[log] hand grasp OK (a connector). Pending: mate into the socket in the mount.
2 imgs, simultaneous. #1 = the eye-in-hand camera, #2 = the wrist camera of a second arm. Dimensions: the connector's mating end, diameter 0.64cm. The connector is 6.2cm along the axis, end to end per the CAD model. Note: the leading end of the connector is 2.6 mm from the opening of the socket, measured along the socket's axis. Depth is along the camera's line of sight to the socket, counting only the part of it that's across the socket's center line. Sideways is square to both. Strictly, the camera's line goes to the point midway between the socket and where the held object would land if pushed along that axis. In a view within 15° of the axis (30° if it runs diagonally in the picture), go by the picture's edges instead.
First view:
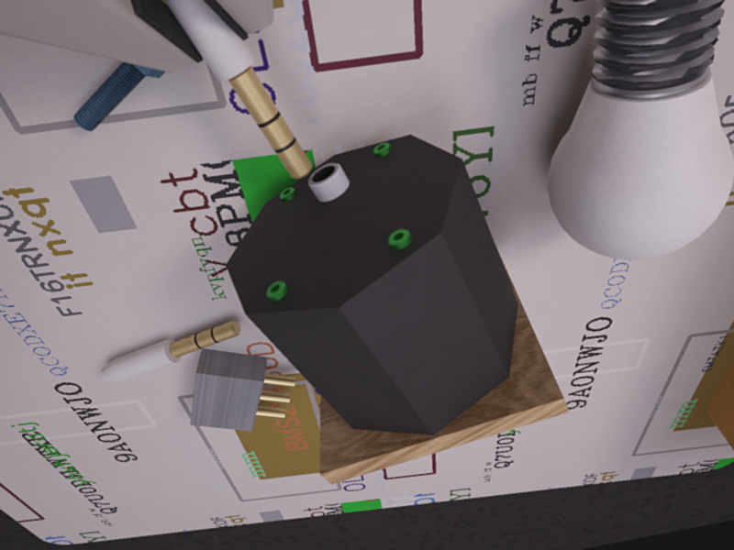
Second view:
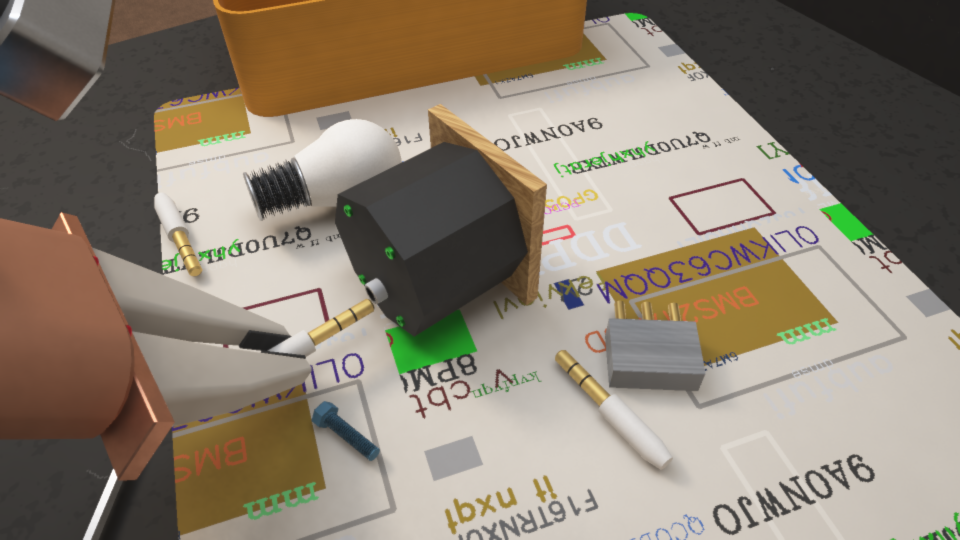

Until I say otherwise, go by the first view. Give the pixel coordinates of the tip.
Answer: (303, 173)
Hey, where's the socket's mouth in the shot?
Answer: (323, 173)
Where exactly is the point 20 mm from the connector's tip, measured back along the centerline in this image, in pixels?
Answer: (261, 107)
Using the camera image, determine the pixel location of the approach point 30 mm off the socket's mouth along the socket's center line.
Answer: (260, 70)
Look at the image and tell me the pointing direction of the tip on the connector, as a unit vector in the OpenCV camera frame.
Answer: [0.43, 0.67, 0.60]
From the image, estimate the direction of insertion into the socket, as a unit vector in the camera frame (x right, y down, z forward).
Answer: [0.43, 0.67, 0.61]
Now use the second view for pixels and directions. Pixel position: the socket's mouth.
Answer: (370, 294)
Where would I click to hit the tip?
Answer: (371, 304)
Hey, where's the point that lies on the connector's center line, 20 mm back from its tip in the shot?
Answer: (330, 328)
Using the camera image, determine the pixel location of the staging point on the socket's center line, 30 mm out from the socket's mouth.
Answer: (309, 329)
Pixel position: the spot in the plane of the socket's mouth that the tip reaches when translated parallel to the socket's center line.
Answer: (376, 301)
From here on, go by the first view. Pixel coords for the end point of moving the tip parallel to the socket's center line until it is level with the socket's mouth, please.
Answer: (308, 181)
